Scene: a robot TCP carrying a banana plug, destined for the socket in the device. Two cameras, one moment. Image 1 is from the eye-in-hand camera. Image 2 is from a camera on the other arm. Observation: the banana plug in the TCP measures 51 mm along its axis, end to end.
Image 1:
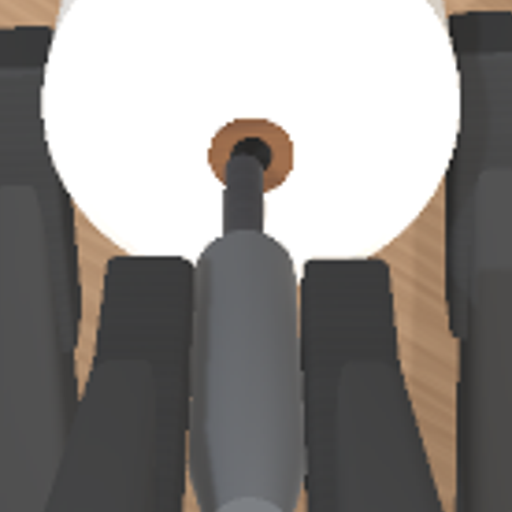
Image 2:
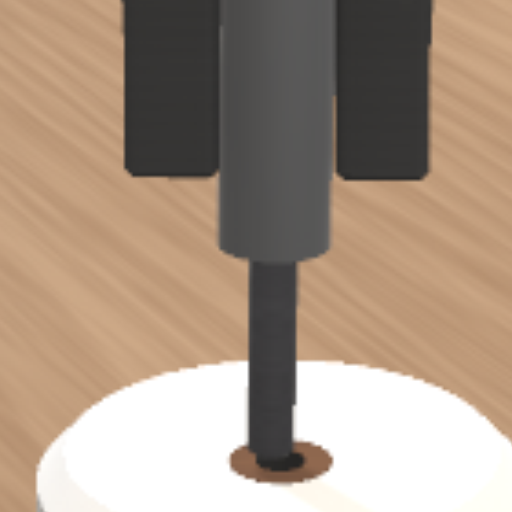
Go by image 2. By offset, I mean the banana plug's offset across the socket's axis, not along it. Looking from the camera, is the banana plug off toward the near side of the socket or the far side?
Near side

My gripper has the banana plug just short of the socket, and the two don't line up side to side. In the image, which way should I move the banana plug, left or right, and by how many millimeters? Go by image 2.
Right, 0.8 mm

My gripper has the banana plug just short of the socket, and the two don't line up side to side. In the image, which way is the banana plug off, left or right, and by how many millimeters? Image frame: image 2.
Left, 0.8 mm

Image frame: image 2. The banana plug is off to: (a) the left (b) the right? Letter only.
a
